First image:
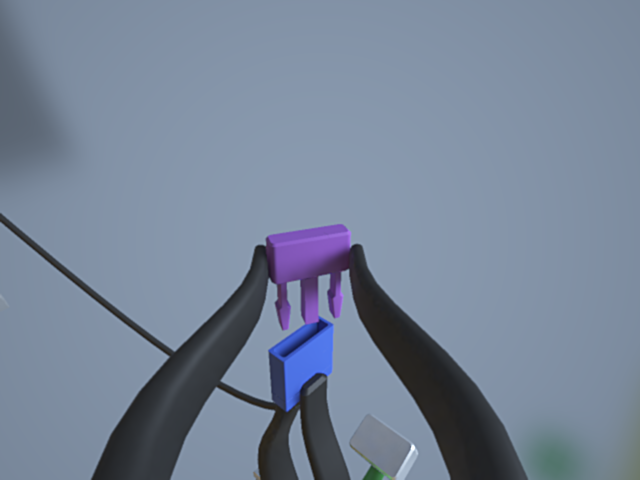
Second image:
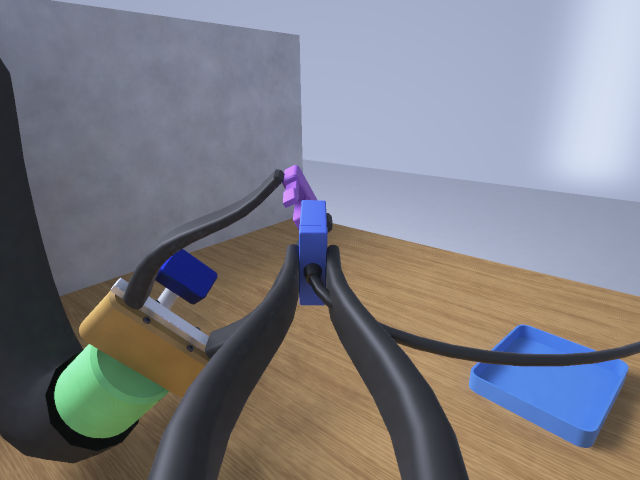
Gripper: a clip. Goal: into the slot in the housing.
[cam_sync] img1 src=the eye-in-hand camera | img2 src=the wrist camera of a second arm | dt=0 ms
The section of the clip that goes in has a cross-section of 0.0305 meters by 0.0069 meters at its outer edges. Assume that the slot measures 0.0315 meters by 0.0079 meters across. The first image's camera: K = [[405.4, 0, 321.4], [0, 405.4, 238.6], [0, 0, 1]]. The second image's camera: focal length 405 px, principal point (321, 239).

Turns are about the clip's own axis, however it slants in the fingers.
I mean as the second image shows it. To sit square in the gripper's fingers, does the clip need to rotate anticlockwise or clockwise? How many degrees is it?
19° anticlockwise
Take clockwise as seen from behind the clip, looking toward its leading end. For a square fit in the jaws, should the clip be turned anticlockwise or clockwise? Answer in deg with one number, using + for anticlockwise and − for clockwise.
-19
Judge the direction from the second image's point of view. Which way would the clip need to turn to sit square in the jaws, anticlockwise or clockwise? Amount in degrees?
19° anticlockwise
